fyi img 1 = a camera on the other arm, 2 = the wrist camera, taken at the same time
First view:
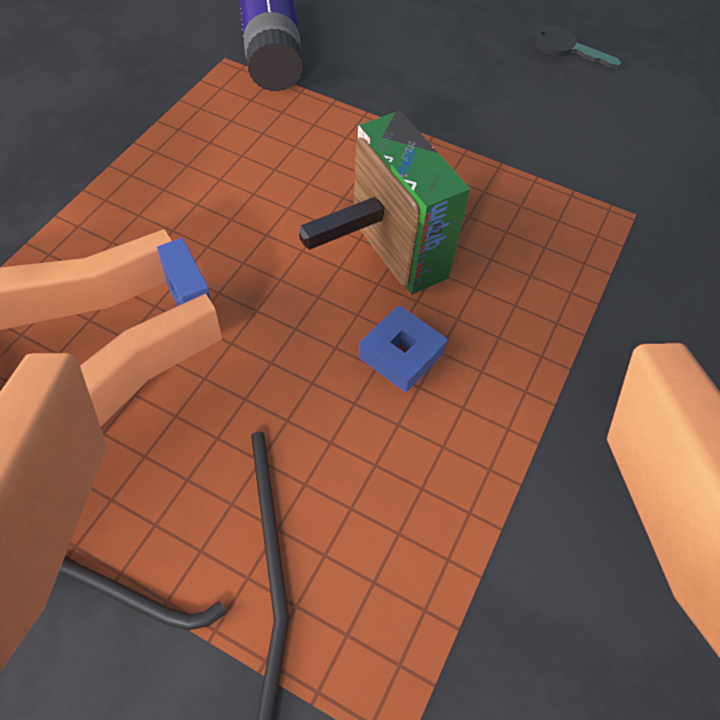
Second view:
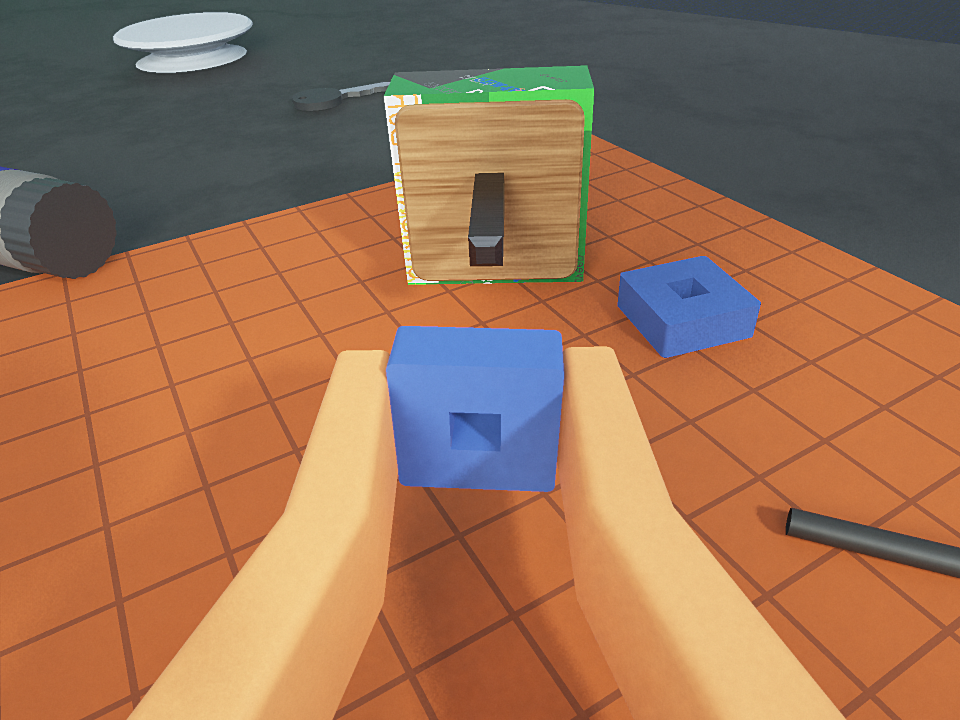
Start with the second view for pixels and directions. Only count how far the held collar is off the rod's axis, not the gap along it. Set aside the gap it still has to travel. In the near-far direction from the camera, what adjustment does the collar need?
Move it nearer the camera.
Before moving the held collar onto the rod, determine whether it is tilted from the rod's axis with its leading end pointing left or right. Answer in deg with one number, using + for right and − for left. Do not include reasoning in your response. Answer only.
1.3
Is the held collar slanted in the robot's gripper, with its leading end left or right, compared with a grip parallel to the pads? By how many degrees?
4.3 deg right
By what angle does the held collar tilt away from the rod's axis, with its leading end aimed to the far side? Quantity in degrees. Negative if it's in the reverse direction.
0.7
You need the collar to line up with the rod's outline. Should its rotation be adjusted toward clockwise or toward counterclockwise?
It should be adjusted toward counterclockwise.
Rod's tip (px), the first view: (301, 239)
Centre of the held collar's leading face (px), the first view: (199, 282)
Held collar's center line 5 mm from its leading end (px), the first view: (186, 286)
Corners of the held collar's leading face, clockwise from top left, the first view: (181, 236), (208, 286), (216, 326), (191, 278)
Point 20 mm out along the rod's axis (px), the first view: (254, 257)
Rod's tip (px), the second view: (485, 255)
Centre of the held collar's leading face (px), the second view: (479, 390)
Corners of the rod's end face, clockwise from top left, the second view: (475, 247), (494, 246), (495, 263), (476, 263)
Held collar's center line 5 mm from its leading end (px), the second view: (477, 411)
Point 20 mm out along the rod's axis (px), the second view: (481, 308)
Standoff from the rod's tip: 4.3 cm
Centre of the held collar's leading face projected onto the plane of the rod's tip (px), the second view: (487, 259)
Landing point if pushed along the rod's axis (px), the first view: (302, 241)
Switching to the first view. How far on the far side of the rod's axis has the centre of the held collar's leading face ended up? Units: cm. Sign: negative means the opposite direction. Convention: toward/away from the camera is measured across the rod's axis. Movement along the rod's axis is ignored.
0.1
